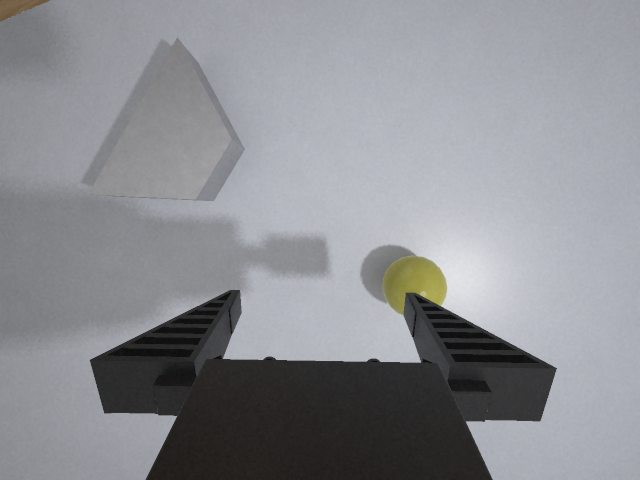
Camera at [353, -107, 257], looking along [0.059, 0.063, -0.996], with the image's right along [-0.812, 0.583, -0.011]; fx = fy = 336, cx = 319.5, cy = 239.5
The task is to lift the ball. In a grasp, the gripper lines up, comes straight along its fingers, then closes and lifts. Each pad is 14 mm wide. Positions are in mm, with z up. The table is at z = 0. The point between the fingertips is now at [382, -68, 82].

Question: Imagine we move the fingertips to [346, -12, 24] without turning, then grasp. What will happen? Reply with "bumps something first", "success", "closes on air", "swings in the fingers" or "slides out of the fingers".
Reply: slides out of the fingers
